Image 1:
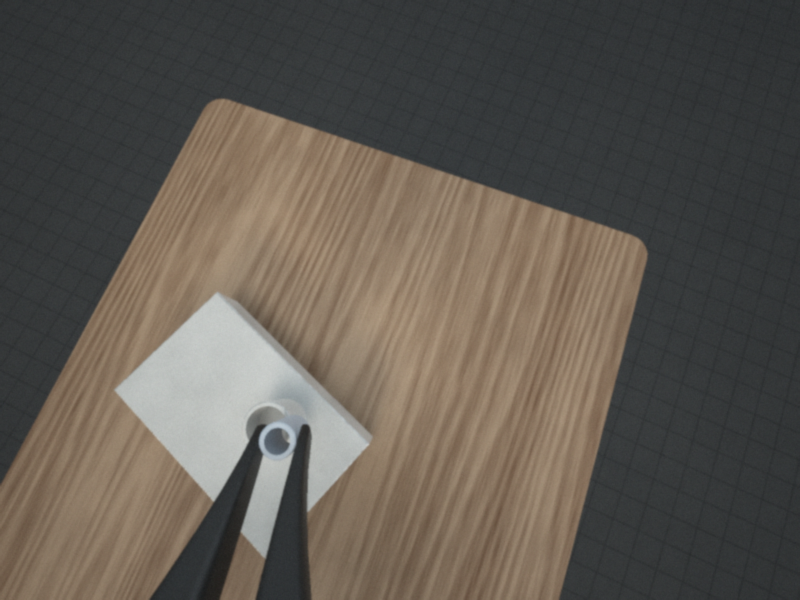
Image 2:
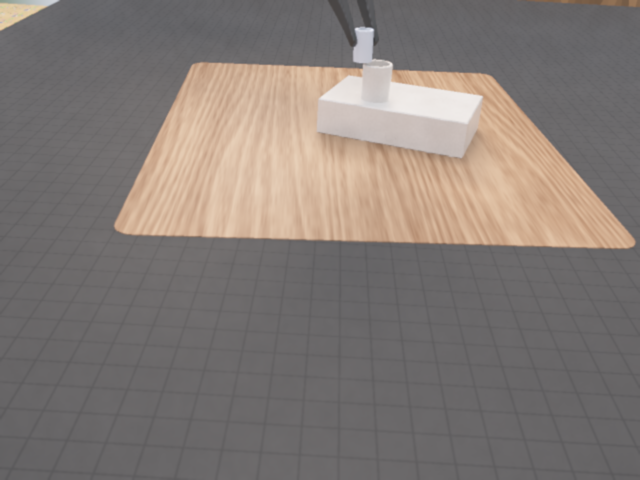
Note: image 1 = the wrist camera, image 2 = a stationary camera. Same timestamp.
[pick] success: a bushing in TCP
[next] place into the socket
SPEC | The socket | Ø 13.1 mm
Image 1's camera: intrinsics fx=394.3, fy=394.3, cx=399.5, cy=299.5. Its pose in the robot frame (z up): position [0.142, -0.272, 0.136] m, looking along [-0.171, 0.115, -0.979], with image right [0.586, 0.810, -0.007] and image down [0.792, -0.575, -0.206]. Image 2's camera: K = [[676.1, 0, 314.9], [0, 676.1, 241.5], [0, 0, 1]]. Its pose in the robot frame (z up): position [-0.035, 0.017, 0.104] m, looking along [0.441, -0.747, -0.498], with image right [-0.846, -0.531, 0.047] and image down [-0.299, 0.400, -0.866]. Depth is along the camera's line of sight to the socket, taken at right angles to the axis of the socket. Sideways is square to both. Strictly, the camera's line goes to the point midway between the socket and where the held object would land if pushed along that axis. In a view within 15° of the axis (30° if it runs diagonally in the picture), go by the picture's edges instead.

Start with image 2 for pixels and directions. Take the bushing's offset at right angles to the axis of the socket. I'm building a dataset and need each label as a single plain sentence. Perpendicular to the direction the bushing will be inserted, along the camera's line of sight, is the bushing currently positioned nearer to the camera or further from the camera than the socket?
It is positioned nearer to the camera.
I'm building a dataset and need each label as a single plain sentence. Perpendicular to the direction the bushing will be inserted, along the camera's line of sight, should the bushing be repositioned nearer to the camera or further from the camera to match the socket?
It should be repositioned further from the camera.
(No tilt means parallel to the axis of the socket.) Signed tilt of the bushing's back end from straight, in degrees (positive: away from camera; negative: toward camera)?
+2.0°
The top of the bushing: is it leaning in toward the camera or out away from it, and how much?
Out away from the camera, 2.0 degrees
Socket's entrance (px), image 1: (266, 427)
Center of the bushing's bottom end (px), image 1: (293, 431)
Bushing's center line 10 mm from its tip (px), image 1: (284, 437)
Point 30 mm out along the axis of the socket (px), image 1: (224, 441)
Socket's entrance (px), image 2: (378, 63)
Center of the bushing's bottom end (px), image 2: (362, 60)
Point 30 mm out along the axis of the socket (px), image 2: (383, 6)
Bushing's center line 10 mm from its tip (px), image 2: (363, 42)
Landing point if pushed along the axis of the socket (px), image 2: (362, 63)
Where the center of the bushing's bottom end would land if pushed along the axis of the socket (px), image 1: (294, 430)
